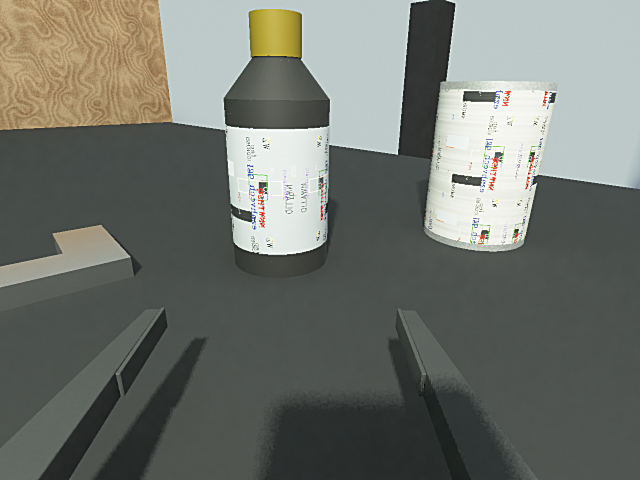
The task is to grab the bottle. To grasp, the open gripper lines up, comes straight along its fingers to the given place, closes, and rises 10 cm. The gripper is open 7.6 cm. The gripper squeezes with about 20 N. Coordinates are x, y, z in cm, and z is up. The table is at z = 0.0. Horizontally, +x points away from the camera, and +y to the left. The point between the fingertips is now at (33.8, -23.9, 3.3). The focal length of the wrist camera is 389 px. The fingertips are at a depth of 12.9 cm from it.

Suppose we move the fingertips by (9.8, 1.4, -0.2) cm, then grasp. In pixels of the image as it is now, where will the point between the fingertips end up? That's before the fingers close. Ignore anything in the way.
(272, 225)

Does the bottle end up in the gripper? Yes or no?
No

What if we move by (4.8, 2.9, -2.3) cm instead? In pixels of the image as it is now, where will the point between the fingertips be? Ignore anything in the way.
(229, 302)

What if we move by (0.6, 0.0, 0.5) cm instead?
(283, 293)

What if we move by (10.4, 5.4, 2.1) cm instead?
(202, 183)

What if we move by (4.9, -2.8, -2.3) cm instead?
(351, 302)

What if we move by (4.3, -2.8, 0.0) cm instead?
(356, 263)

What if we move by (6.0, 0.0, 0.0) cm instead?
(293, 248)

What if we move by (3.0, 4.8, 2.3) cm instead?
(161, 222)
